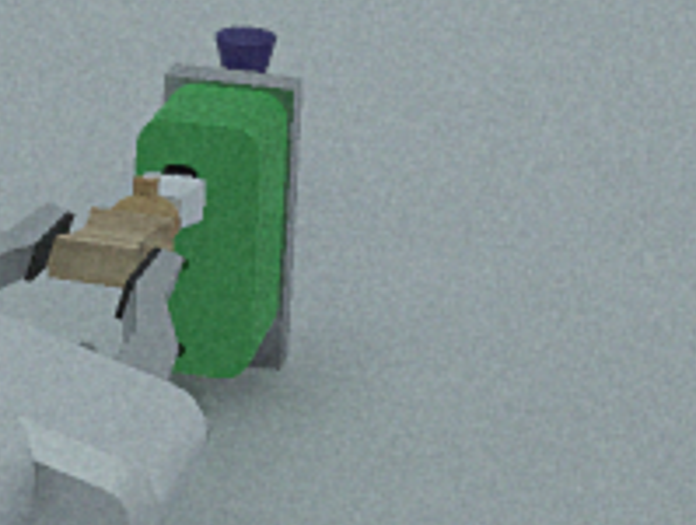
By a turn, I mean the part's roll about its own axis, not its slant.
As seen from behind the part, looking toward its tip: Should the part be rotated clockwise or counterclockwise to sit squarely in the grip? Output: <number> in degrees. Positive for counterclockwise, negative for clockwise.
-15
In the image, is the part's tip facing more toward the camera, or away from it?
away
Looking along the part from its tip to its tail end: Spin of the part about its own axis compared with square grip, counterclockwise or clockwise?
clockwise
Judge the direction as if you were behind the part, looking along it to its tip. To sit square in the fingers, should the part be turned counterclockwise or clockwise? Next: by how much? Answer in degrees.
15° clockwise
